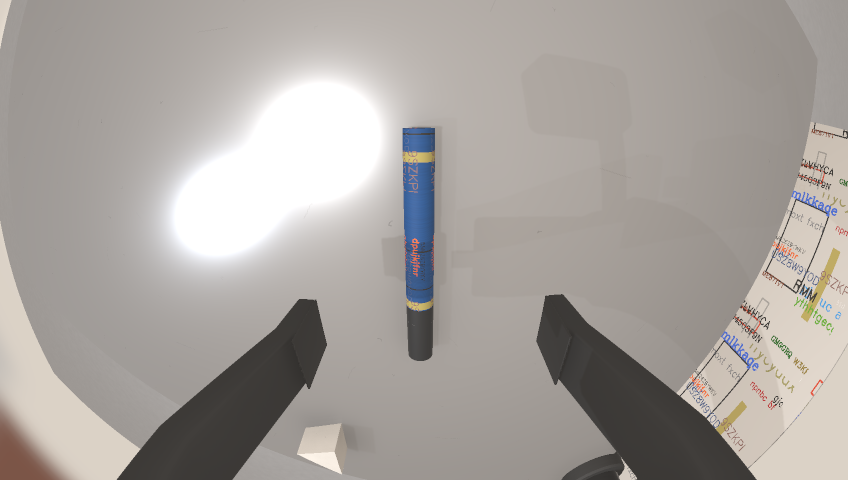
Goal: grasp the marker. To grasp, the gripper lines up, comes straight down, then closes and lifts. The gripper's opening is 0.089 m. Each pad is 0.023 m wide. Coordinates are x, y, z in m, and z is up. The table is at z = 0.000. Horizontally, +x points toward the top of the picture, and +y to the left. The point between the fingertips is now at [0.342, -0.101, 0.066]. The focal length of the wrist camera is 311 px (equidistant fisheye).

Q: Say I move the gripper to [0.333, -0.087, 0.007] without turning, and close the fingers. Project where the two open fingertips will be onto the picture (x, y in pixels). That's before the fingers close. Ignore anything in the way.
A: [330, 273] and [483, 271]

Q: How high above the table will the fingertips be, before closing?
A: 0.007 m

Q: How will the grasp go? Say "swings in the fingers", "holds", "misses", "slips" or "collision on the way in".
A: holds

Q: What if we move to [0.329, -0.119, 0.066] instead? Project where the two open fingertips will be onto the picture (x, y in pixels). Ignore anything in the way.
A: [368, 350] and [572, 340]
